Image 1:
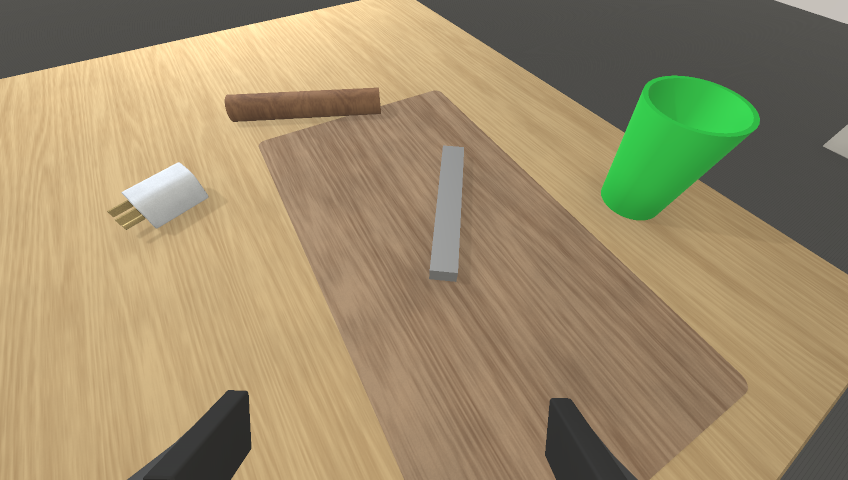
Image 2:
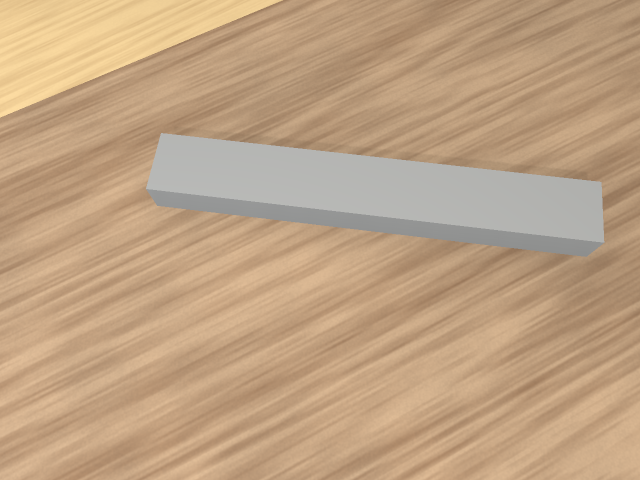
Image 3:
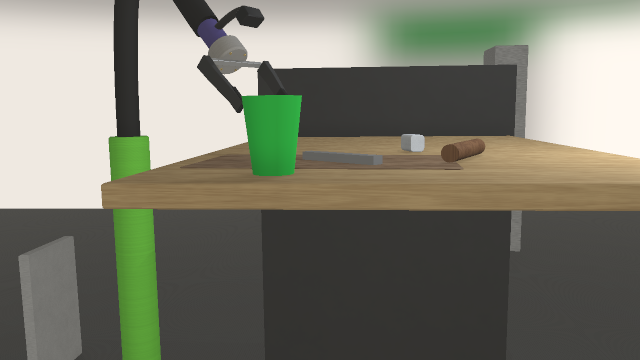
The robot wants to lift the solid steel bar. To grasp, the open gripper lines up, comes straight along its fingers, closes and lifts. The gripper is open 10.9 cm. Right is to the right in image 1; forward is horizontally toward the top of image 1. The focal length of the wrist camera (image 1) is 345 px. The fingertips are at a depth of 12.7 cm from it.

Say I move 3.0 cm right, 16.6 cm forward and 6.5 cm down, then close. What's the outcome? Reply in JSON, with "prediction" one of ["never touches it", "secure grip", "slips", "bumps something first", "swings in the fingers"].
{"prediction": "secure grip"}

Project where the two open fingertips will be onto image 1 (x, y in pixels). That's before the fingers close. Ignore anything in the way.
(381, 205) and (516, 208)

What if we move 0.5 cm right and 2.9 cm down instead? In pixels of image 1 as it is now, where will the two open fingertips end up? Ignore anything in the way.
(286, 431) and (537, 437)

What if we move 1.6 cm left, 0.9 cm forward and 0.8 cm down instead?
(224, 398) and (496, 404)

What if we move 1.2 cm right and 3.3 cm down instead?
(305, 433) and (549, 438)

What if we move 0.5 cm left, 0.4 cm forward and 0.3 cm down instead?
(243, 410) and (528, 417)
